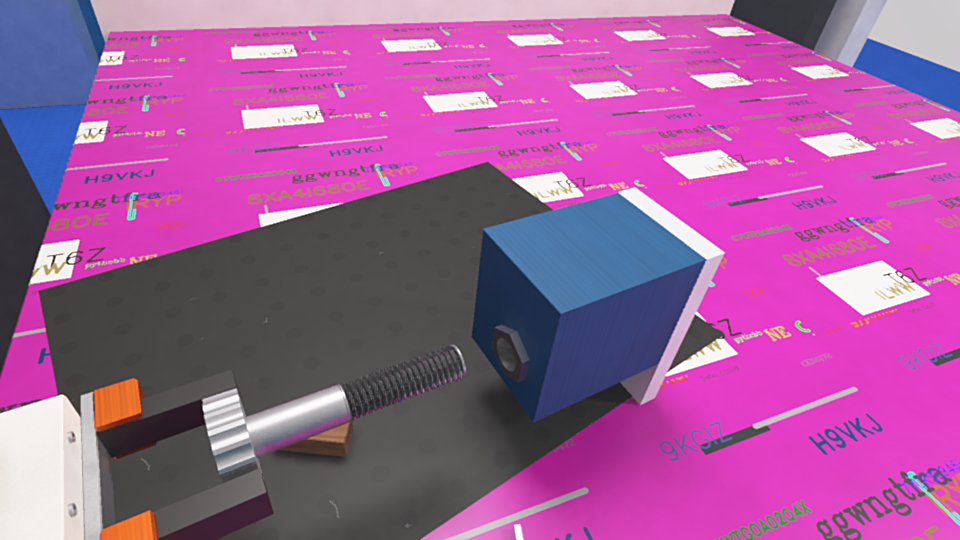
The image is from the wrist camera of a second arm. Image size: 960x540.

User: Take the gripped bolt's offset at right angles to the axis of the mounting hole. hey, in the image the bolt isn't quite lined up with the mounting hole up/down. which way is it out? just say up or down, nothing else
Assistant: up
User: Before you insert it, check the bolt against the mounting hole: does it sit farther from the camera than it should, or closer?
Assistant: Closer
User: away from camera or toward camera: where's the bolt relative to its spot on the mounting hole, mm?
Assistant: toward camera, 9.0 mm
